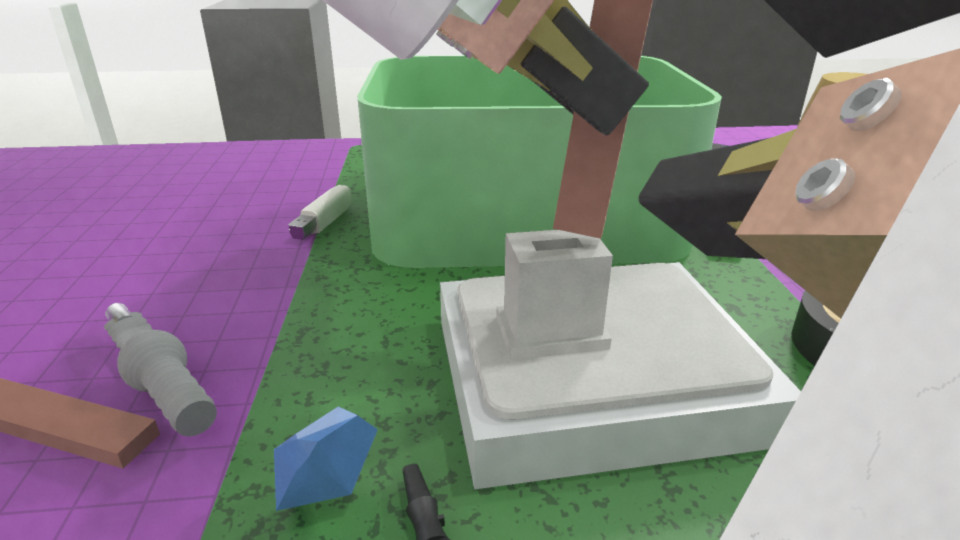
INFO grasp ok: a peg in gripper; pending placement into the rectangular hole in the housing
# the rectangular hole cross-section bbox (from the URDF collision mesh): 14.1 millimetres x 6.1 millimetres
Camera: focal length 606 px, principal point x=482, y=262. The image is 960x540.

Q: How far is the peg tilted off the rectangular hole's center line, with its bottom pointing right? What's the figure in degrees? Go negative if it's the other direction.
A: -6

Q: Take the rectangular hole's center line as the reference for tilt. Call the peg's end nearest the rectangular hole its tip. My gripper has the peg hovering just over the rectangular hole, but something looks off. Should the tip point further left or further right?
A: Further right.

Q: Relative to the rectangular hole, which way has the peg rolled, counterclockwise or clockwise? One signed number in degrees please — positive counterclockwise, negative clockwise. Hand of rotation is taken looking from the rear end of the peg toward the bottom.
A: -26

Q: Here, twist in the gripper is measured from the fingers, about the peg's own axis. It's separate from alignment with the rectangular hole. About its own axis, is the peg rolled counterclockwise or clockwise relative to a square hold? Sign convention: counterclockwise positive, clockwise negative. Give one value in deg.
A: -26

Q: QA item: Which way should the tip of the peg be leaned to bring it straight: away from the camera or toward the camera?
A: The tip should be leaned 6° away from the camera.

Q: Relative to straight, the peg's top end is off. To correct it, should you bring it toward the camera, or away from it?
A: toward

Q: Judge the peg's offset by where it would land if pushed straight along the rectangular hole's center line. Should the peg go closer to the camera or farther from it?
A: Closer

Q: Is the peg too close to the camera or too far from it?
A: Too far
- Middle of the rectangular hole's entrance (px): x=557, y=244
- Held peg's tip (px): x=577, y=230
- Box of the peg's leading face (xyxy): [552, 222, 602, 238]
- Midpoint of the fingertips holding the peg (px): x=610, y=101
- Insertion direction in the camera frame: [0.00, 0.87, 0.48]
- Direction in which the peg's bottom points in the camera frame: [-0.12, 0.91, 0.40]
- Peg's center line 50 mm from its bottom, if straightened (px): x=594, y=49
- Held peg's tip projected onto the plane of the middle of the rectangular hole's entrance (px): x=577, y=241
